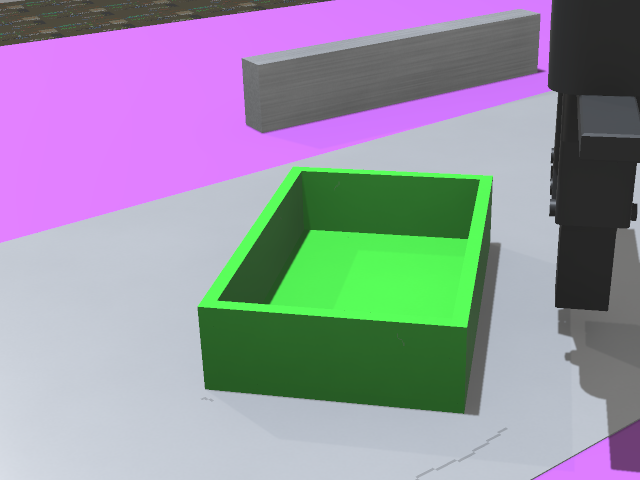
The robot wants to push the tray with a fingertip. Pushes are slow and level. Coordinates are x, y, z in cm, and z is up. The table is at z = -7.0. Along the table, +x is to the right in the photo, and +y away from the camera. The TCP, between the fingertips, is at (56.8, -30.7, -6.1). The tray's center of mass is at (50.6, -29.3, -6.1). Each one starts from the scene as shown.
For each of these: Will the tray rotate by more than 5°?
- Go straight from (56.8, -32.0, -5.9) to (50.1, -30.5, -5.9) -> Yes
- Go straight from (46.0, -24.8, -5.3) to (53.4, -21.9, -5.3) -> Yes
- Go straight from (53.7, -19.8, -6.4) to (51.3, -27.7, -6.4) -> No
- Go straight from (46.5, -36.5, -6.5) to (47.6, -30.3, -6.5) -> Yes
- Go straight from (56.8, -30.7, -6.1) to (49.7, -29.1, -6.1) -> No
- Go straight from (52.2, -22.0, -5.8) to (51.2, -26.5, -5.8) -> No
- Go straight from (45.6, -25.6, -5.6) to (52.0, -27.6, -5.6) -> Yes
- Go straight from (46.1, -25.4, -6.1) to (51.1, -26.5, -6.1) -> Yes
